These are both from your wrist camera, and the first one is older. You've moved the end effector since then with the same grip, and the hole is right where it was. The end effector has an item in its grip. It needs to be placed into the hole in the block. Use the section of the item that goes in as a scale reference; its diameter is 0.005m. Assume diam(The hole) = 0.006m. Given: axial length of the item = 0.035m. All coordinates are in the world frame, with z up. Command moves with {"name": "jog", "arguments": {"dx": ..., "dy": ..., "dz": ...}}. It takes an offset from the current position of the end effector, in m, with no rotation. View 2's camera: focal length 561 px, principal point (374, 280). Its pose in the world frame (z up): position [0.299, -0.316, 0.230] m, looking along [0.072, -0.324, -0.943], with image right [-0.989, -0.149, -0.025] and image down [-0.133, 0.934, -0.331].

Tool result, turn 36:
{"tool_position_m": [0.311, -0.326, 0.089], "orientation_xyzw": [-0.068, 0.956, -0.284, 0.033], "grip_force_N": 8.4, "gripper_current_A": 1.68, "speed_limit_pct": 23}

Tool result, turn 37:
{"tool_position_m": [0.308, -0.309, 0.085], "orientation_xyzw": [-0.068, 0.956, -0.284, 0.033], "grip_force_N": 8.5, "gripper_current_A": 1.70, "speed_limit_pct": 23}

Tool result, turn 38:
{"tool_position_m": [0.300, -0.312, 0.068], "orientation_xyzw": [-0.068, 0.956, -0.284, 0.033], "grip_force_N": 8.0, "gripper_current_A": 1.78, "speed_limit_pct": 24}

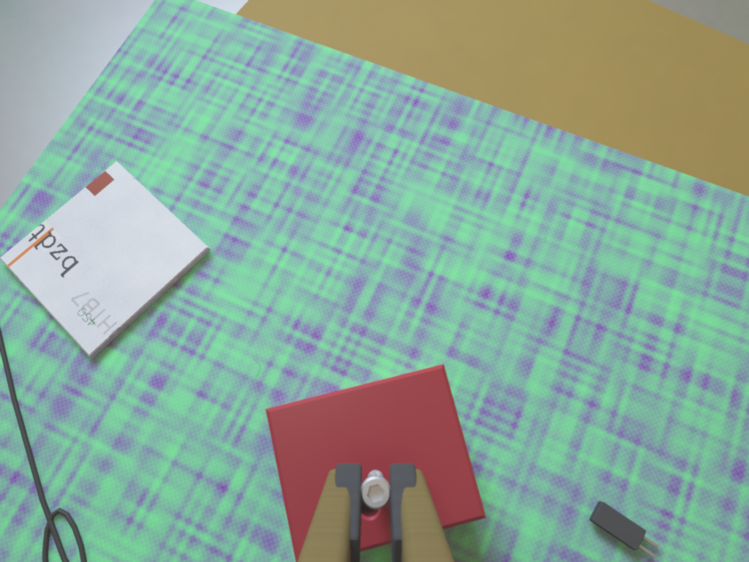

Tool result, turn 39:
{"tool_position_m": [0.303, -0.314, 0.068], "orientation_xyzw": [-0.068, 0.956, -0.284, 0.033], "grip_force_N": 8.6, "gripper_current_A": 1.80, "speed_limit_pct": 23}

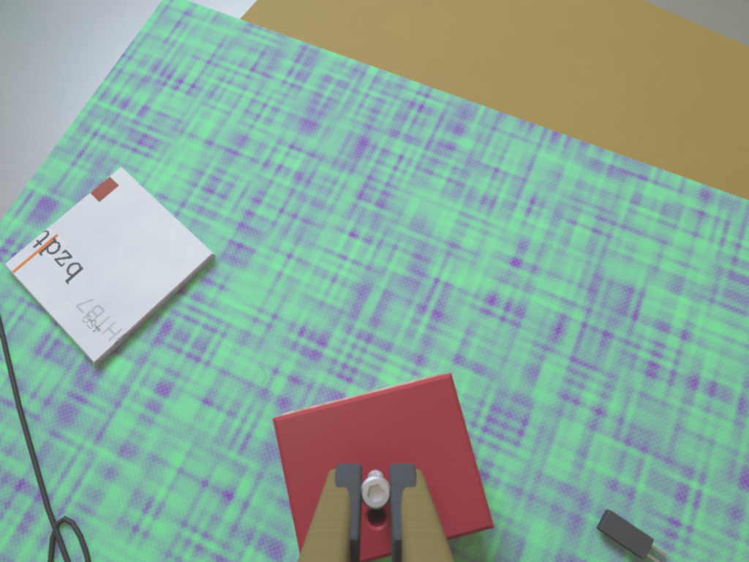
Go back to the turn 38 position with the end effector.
{"name": "jog", "arguments": {"dx": -0.003, "dy": 0.002, "dz": 0.000}}
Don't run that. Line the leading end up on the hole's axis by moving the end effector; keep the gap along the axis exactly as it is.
{"name": "jog", "arguments": {"dx": -0.002, "dy": 0.012, "dz": -0.001}}
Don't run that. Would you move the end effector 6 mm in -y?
{"name": "jog", "arguments": {"dx": 0.000, "dy": -0.006, "dz": 0.000}}
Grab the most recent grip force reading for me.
8.6 N
